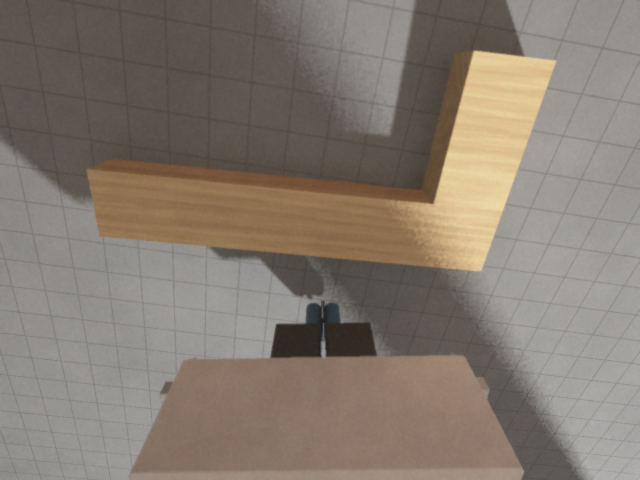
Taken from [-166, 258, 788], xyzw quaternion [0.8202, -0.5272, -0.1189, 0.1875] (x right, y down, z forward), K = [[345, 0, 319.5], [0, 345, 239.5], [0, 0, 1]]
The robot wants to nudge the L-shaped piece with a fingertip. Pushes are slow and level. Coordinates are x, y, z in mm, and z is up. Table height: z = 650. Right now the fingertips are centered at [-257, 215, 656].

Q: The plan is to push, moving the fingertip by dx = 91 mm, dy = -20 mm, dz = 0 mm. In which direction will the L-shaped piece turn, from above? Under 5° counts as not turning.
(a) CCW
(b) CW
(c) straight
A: a

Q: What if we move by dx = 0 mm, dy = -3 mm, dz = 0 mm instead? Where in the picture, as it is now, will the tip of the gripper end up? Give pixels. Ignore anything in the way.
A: [329, 312]

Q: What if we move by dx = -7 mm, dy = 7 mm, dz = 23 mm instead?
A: [301, 350]
